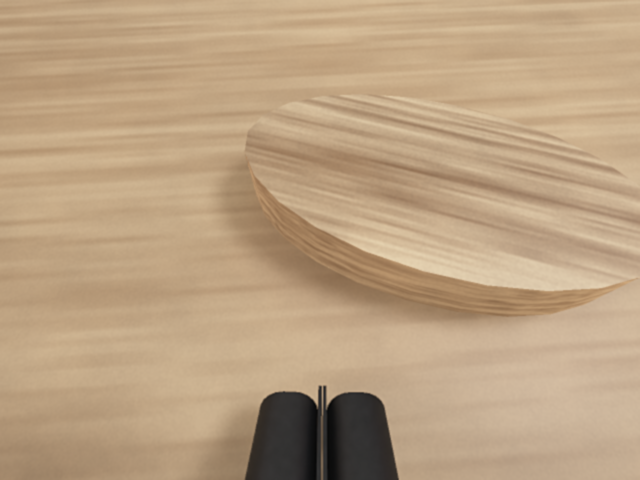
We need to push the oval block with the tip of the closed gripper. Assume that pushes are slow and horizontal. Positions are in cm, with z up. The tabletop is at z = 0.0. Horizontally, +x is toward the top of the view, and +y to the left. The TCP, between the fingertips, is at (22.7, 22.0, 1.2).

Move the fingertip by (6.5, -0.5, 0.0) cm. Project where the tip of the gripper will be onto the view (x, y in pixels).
(340, 146)

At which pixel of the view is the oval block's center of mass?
(432, 201)

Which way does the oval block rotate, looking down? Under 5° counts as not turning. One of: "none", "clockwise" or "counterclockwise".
clockwise
